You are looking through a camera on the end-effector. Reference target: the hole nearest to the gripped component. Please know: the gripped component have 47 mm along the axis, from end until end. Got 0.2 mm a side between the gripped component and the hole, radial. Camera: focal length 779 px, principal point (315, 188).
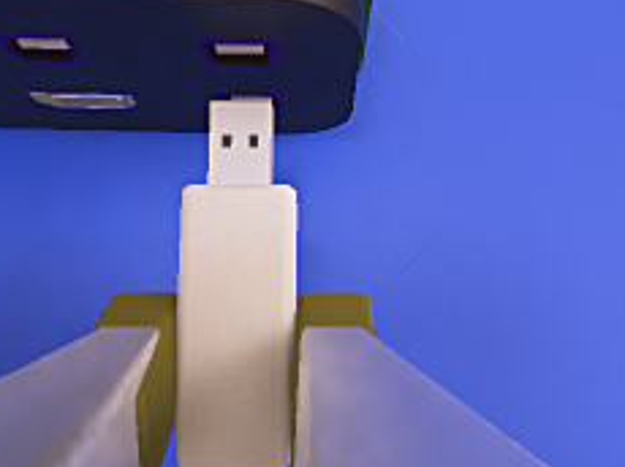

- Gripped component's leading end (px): (243, 109)
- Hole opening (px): (239, 55)
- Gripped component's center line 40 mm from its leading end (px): (236, 413)
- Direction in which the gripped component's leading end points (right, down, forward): [0.00, -0.97, 0.24]
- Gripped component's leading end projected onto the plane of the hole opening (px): (246, 63)
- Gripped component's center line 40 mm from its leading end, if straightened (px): (228, 412)

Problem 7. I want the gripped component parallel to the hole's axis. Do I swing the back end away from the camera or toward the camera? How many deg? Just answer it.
Away, 1 degree

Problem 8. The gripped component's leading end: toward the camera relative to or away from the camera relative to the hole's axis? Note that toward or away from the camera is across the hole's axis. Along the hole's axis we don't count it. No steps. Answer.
Away

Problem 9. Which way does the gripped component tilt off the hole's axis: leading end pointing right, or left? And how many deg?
Left, 1 degree

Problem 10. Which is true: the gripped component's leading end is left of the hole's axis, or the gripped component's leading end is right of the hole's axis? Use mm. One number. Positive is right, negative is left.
0.9

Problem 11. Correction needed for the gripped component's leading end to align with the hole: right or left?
Left

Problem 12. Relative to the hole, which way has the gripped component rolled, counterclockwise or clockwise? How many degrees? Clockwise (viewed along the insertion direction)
0 degrees
